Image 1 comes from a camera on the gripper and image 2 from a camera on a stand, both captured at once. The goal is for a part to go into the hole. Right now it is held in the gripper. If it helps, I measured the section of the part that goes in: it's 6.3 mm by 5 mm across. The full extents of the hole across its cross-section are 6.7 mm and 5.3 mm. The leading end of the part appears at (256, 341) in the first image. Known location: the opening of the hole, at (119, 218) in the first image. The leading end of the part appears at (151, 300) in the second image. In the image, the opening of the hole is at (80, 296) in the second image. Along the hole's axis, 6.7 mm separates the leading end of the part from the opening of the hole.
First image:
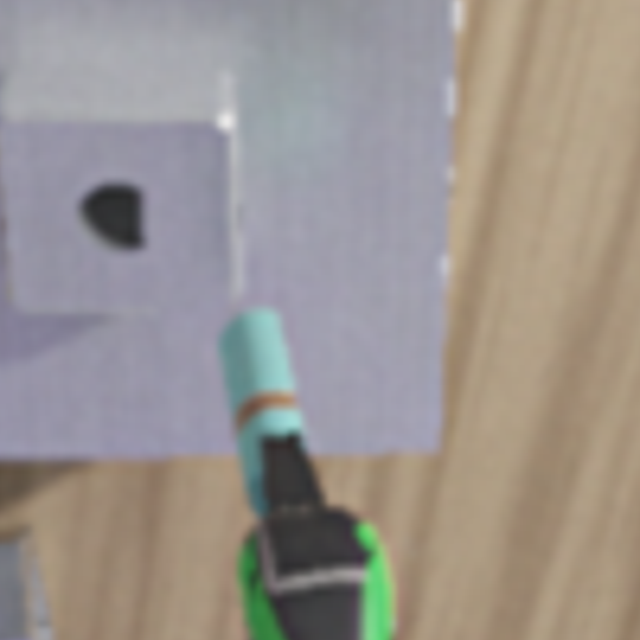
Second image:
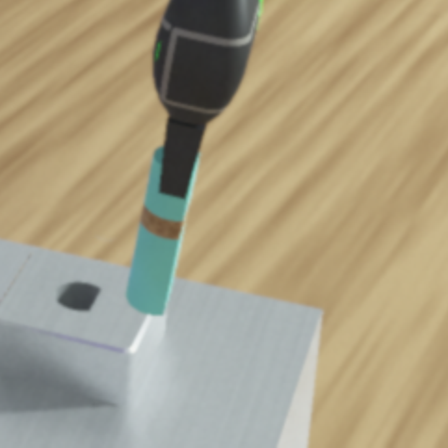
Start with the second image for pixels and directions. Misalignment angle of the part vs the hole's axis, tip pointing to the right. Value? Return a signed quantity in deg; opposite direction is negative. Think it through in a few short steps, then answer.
Tip at (151, 300)
30 mm back along its center line: (196, 83)
If it were straight, that would be at (166, 76)
The difference has a component of 30.9 px to the right
At about 9.18 px/mm, that's 30.9 / 9.18 = 3.4 mm
Its tail end leans asin(3.4 / 30) = 7° that way, so its tip points to the left
Answer: -7
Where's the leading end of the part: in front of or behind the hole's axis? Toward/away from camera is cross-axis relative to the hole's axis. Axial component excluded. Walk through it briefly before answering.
The second image: tip at (151, 300), hole at (80, 296)
The first image: tip at (256, 341), hole at (119, 218)
Let g be the gap along the axis, d the offset away from the second image's camera, and s the offset to the right in the second image
s ≈ 8.6 mm
In the second image it looks 0.1 mm out along the axis: 0.83 g + 0.55 d - 0.01 s = 0.1
In the first image it looks 8.7 mm out along the axis: 0.52 g - 0.8 d - 0.3 s = 8.7
Solving: g = 6.7 mm, d = -9.8 mm
Answer: In front
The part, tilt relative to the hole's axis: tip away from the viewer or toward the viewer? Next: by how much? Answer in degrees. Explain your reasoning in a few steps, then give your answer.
Tip at (151, 300)
30 mm back along its center line: (196, 83)
If it were straight, that would be at (166, 76)
The difference has a component of 4.0 px toward the viewer
At about 3.89 px/mm, that's 4.0 / 3.89 = 1.0 mm
Its tail end leans asin(1.0 / 30) = 2° that way, so its tip points away from the viewer
Answer: Away, 2 degrees
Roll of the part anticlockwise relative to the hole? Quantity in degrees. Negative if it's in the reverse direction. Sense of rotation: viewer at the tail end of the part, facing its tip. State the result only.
5
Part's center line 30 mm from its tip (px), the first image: (307, 579)
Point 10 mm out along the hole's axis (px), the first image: (113, 286)
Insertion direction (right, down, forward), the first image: [-0.14, -0.60, 0.79]
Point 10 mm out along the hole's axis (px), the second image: (83, 229)
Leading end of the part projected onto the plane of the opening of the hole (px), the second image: (148, 347)
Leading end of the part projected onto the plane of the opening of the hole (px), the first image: (256, 295)
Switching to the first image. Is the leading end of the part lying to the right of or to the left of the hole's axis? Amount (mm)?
Right, 11.2 mm
